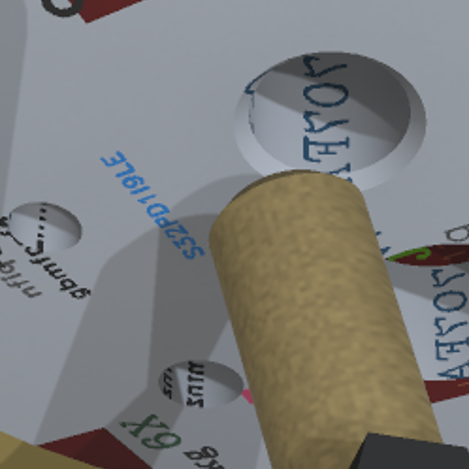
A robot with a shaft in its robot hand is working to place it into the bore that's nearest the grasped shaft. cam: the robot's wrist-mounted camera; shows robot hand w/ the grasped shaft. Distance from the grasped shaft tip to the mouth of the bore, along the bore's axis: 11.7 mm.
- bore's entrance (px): [329, 128]
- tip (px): [282, 208]
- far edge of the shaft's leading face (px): [281, 242]
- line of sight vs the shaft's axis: 57°
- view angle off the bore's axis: 46°
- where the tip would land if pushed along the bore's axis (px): [282, 117]
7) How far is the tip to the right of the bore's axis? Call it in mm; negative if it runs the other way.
-4.9
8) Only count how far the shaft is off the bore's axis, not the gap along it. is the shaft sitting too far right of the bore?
no
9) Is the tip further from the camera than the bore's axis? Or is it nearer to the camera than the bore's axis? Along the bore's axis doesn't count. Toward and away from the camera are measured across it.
nearer
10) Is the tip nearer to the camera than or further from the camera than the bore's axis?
nearer
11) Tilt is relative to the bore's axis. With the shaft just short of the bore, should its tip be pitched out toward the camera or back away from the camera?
Back away from the camera
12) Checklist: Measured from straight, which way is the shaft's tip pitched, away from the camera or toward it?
The tip is pitched 7° toward the camera.
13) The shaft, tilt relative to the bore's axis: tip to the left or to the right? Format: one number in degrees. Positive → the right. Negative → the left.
-15
